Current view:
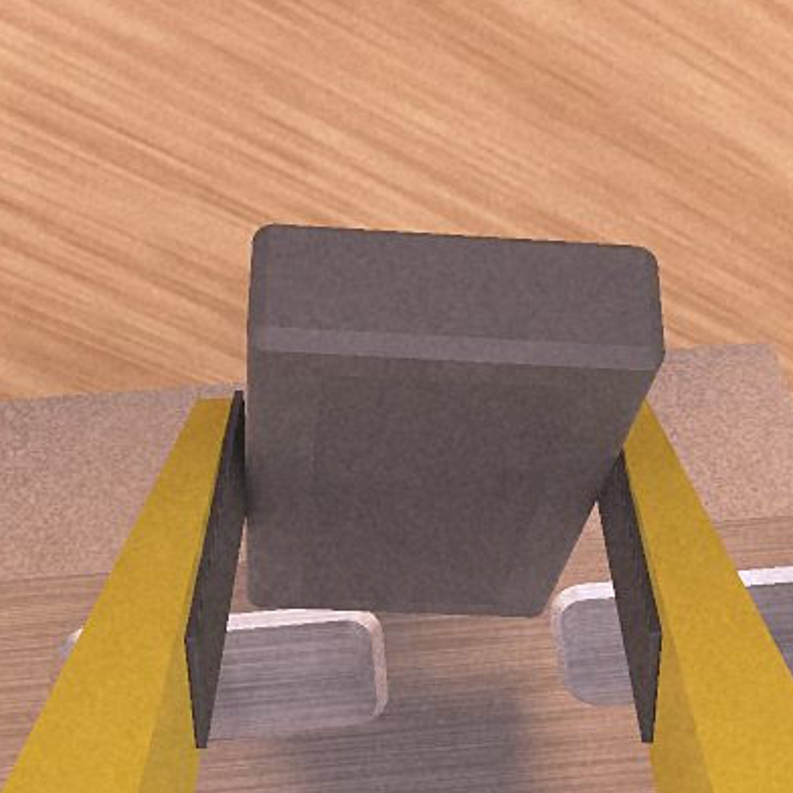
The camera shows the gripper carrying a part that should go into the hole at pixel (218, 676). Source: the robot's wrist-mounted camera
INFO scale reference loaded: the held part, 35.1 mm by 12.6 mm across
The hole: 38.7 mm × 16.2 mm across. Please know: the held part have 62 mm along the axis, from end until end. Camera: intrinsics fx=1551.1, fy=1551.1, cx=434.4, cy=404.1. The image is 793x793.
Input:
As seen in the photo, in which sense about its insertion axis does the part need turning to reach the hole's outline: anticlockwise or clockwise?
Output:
anticlockwise
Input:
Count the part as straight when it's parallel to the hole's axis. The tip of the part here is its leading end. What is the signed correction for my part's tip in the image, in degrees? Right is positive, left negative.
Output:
4°
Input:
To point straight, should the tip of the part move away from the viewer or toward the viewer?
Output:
toward
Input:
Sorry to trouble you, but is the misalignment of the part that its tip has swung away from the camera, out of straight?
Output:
Yes
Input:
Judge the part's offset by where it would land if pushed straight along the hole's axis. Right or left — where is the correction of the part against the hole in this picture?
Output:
Left
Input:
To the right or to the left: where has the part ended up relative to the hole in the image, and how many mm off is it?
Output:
To the right, 23 mm
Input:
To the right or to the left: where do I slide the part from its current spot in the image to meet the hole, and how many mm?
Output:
To the left, 23 mm
